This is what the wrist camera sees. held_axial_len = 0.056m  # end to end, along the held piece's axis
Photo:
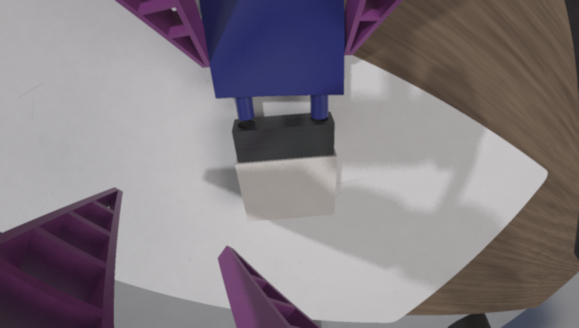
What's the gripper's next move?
Turn the held piece 8 deg counterclockwise, as seen from its tail end. Then slide it straight in.
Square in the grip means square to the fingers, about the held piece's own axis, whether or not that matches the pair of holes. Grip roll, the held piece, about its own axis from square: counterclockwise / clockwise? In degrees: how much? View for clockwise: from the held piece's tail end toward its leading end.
Clockwise, 9 deg
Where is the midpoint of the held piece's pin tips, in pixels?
(282, 116)
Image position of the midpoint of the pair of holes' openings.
(282, 121)
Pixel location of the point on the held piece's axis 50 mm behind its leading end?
(272, 4)
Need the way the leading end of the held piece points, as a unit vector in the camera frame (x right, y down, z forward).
[0.07, 0.80, 0.59]
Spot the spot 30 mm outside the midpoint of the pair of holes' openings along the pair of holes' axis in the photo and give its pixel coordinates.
(277, 57)
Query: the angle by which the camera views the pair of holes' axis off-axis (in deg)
62 deg
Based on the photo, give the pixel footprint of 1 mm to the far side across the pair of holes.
1.0
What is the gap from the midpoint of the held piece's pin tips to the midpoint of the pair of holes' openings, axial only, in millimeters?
2 mm
